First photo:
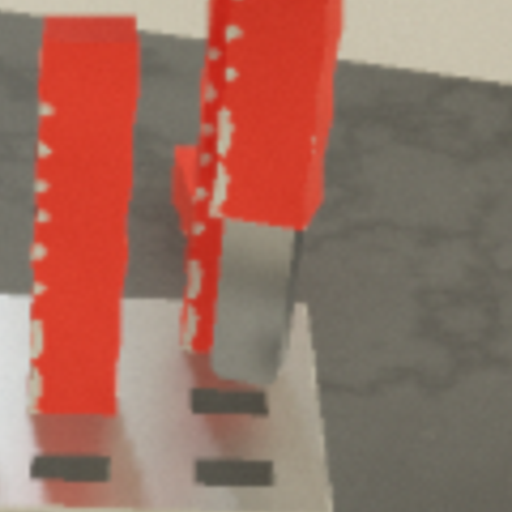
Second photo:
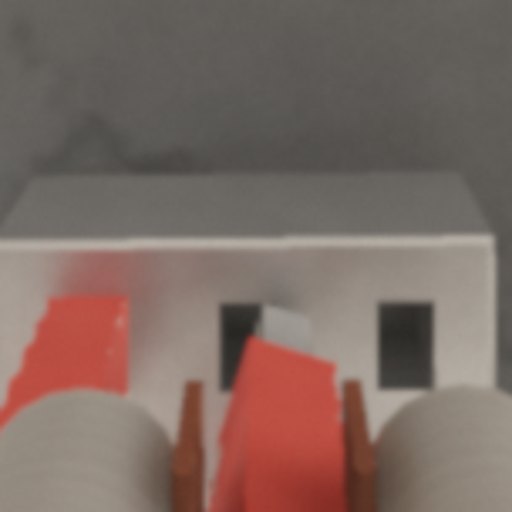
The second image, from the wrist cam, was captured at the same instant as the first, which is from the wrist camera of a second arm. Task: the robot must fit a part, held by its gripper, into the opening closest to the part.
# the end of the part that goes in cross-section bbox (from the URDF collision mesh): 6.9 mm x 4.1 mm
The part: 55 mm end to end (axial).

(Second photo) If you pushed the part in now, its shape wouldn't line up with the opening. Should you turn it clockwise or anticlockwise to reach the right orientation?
Turn it anticlockwise.
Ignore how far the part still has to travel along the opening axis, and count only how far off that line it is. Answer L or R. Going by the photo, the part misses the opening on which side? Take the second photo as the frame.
R
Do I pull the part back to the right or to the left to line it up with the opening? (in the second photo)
left
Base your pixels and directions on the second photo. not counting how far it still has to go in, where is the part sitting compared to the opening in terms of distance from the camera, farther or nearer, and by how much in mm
nearer, 1 mm
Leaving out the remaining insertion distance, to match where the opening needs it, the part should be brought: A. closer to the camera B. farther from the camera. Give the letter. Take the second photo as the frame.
B
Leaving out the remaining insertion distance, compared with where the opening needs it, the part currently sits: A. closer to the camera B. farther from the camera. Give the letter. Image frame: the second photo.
A
